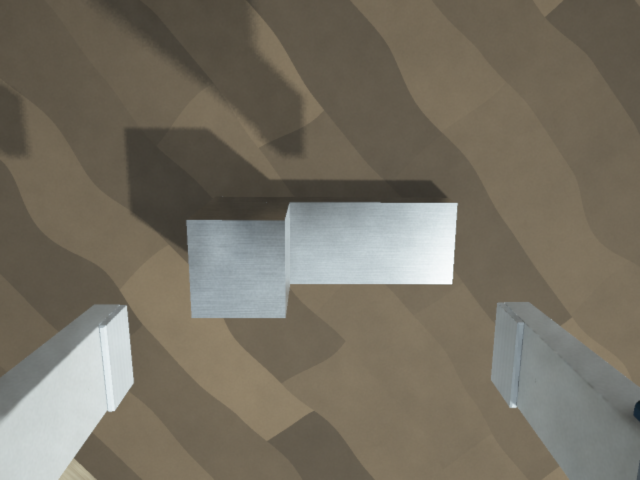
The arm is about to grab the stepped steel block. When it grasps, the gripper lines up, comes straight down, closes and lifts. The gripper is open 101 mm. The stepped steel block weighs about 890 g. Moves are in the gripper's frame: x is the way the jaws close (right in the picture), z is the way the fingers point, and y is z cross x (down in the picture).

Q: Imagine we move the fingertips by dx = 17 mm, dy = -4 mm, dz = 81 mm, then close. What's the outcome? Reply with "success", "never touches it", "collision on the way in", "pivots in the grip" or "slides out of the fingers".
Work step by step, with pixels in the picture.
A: Open fingertips: (233, 256) and (468, 254)
Their height above the table: 23 mm
Way in: a finger hits the stepped steel block at (217, 308).
Answer: collision on the way in

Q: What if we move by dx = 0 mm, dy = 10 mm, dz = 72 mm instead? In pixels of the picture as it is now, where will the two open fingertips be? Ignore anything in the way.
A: (191, 293) and (432, 292)

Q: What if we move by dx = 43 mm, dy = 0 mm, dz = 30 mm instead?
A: (289, 305) and (589, 303)

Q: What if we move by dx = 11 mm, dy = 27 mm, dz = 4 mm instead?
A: (179, 423) and (517, 420)
